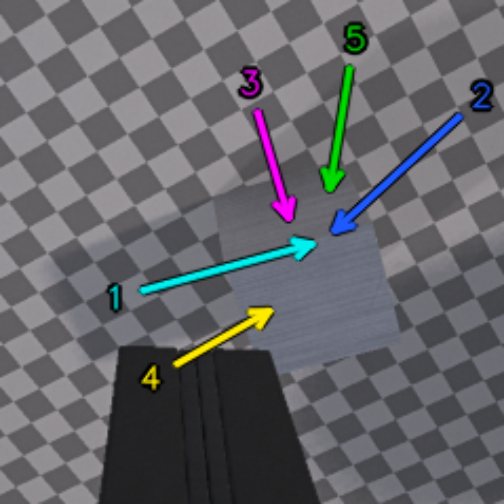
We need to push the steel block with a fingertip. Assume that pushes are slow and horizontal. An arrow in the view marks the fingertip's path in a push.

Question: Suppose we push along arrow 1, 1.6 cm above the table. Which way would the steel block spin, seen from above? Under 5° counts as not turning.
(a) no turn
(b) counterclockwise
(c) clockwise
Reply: c
